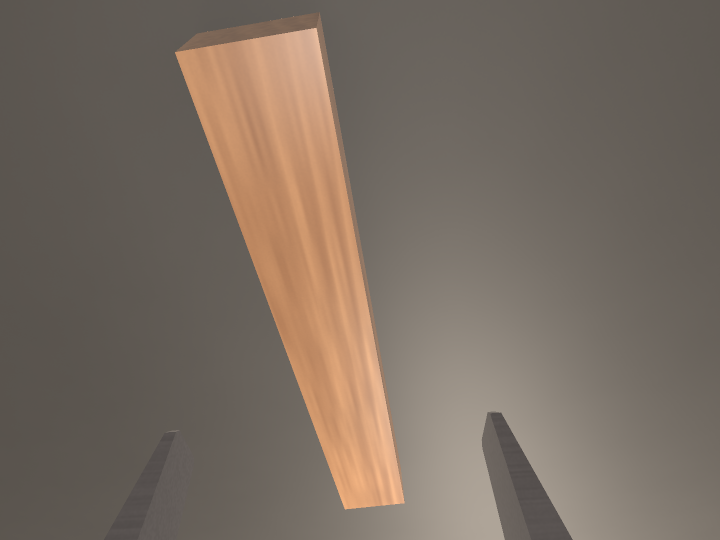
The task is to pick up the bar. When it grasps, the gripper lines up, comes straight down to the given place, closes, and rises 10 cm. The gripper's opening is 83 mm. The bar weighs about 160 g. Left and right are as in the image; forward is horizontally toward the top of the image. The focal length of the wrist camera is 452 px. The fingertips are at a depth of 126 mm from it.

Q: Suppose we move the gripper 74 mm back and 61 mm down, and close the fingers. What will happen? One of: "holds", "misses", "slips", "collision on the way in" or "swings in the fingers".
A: misses

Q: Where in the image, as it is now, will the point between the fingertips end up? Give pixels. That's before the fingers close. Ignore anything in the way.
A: [340, 405]
